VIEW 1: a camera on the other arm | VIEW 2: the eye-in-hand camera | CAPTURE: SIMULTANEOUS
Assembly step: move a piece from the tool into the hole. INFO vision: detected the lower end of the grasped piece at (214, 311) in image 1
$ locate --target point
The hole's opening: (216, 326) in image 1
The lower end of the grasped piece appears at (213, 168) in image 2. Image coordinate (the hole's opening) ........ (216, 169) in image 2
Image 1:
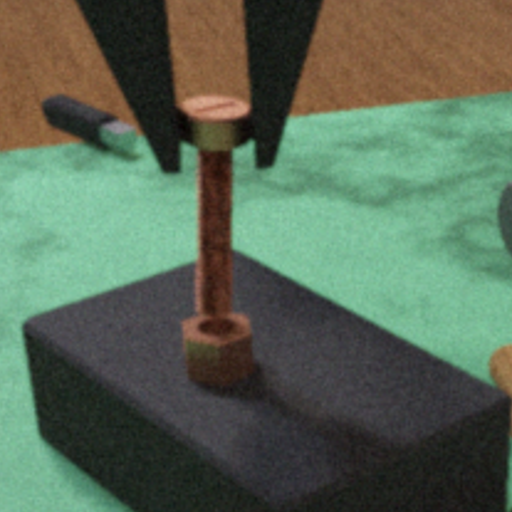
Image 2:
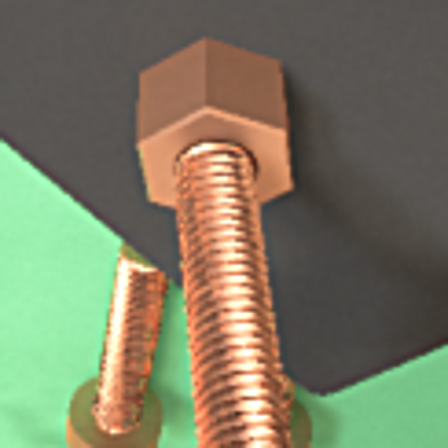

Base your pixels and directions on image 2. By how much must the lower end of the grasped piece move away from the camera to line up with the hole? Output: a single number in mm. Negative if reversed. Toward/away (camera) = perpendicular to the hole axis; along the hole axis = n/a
2.7
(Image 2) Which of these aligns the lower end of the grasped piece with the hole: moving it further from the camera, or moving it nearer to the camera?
Further
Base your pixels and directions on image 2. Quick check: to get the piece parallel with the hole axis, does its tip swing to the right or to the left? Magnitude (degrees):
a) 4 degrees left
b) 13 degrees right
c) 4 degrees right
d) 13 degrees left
c
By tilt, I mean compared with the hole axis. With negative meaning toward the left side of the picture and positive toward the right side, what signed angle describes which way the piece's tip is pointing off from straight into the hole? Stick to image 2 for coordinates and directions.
-4°
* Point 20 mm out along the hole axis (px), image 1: (210, 243)
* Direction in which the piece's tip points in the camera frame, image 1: [-0.08, 0.85, 0.53]
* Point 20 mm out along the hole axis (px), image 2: (218, 328)
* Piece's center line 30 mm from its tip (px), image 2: (242, 425)
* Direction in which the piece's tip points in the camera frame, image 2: [-0.11, -0.73, 0.67]
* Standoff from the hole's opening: 2.4 mm
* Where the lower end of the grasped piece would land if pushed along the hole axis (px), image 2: (212, 150)
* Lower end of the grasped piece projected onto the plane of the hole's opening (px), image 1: (215, 320)
